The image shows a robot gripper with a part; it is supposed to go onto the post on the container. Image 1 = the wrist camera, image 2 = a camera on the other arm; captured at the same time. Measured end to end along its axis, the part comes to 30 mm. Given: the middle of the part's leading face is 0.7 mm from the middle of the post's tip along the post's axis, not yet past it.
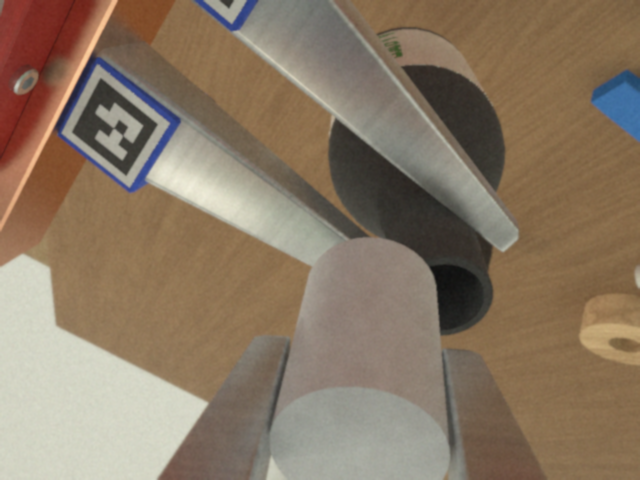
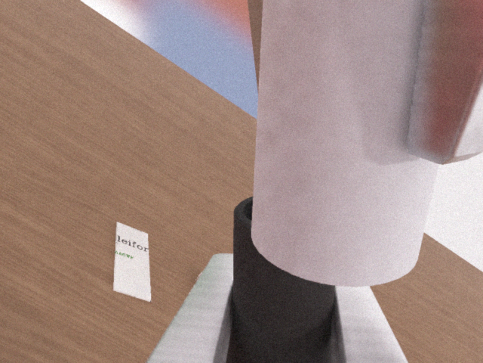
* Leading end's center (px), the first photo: (370, 291)
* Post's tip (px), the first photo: (442, 298)
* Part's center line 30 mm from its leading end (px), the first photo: (357, 450)
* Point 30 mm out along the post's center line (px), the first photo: (474, 461)
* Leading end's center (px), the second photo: (331, 239)
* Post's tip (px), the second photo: (286, 210)
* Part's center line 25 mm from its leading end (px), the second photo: (360, 20)
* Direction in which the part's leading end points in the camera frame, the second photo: [-0.03, 0.92, 0.39]
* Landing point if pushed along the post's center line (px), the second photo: (331, 244)
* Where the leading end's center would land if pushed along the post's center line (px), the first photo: (370, 289)
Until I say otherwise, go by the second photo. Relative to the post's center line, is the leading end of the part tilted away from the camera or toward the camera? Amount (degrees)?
Away, 3°
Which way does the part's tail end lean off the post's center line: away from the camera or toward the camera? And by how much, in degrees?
Toward, 3°
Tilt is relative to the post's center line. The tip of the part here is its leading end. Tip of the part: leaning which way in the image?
Left
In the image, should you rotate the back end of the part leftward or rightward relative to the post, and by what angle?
Leftward, 2°
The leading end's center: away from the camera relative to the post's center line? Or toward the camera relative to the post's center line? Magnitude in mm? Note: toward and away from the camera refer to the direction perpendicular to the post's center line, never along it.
Toward, 9 mm
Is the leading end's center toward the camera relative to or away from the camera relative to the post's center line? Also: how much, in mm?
Toward, 9 mm
